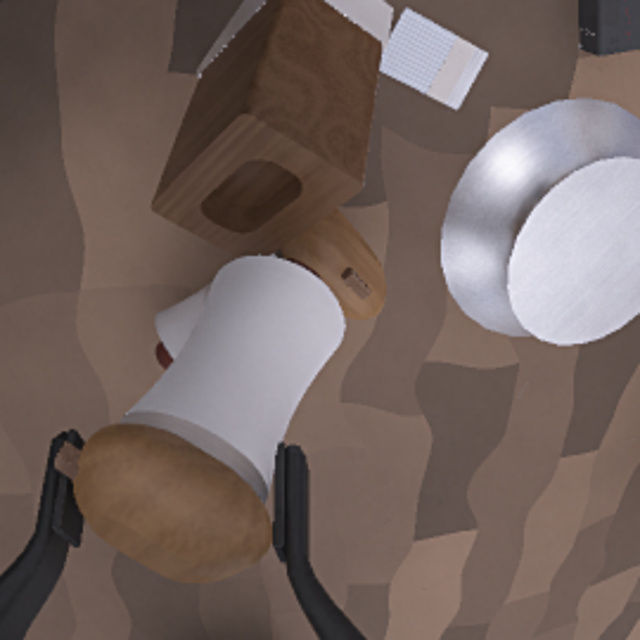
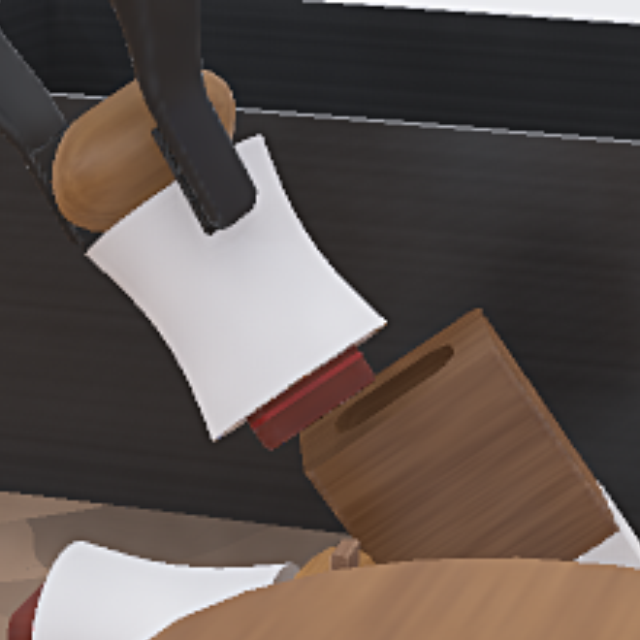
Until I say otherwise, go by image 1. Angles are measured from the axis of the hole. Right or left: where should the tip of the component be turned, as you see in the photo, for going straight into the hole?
left
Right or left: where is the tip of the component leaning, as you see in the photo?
right
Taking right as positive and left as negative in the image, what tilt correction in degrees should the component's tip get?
-16°
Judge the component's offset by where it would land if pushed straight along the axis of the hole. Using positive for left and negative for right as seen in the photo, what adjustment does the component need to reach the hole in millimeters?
+10.5 mm
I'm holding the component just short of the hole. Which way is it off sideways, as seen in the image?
Right.
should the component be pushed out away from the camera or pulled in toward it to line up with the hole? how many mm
pulled in toward the camera, 15.7 mm
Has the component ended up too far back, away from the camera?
Yes
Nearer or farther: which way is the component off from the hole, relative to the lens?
Farther
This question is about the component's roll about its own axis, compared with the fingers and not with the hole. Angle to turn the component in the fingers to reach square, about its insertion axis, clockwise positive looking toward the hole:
-28°
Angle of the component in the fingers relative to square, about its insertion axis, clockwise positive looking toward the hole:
+28°
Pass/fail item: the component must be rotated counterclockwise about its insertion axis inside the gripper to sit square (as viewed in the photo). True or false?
True
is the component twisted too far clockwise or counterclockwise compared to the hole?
counterclockwise
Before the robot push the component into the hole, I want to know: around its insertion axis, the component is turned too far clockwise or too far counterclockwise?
Too far counterclockwise
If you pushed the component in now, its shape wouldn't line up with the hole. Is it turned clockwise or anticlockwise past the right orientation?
It's turned anticlockwise past it.
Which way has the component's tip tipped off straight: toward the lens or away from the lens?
Away from the lens, by 7°.
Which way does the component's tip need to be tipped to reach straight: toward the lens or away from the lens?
Toward the lens, by 7°.
